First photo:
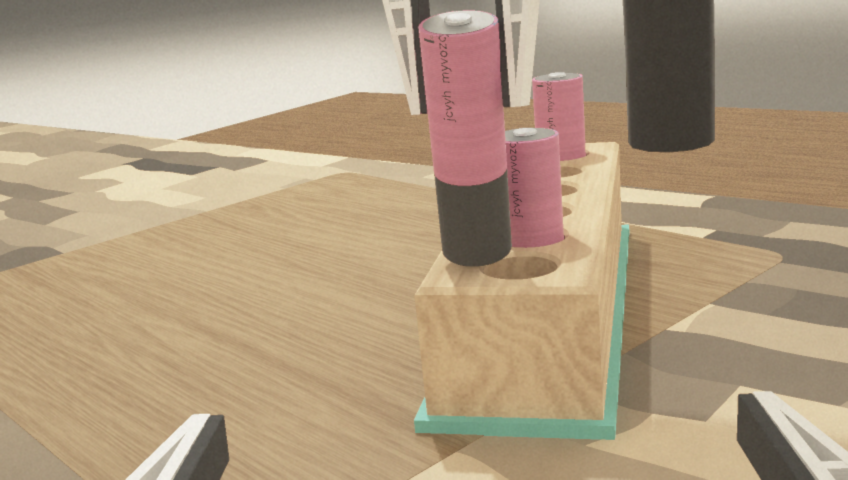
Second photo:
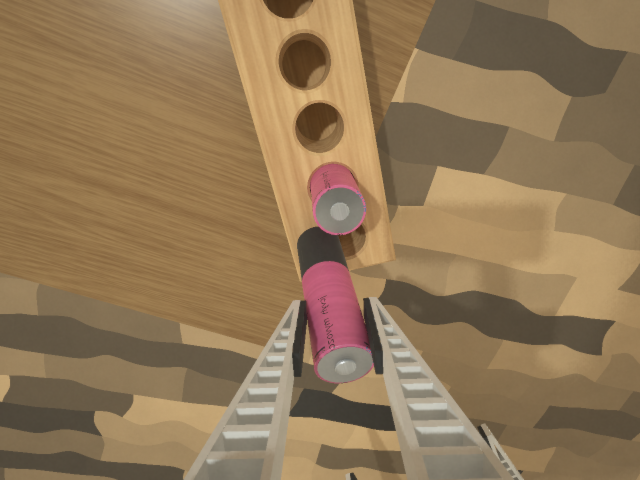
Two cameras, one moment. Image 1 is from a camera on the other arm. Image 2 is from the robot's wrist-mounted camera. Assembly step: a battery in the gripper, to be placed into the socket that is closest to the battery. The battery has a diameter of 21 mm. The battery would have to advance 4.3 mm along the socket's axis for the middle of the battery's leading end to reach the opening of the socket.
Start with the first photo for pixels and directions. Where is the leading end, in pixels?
[476, 248]
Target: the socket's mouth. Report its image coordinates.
[520, 264]
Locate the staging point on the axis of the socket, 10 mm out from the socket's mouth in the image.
[517, 232]
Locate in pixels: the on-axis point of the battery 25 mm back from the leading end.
[470, 174]
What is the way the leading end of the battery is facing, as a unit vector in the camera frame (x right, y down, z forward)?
[0.10, 0.86, 0.50]
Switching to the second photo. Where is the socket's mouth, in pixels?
[344, 238]
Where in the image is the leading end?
[318, 243]
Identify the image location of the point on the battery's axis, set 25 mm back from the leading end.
[325, 277]
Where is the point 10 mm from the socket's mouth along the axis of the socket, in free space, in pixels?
[346, 247]
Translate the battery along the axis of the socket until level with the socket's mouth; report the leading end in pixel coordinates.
[317, 240]
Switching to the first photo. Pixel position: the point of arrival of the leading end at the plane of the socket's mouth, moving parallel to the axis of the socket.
[478, 262]
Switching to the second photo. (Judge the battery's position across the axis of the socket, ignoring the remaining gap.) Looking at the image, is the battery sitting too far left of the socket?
Yes
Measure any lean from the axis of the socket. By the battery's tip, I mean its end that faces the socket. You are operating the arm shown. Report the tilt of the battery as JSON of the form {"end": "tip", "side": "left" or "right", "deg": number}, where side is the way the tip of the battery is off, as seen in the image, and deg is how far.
{"end": "tip", "side": "left", "deg": 3}
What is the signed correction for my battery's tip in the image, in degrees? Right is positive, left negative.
3°
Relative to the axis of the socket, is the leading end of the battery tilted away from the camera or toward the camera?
toward
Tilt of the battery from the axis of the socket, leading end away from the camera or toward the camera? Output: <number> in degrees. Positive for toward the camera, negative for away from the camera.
12
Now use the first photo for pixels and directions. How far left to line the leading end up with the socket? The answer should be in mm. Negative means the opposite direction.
-12.4
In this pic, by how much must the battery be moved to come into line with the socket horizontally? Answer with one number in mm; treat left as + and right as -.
-12.4 mm
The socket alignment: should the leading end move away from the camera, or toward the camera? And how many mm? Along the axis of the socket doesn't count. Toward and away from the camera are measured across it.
4.9 mm toward
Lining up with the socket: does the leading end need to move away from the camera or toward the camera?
toward
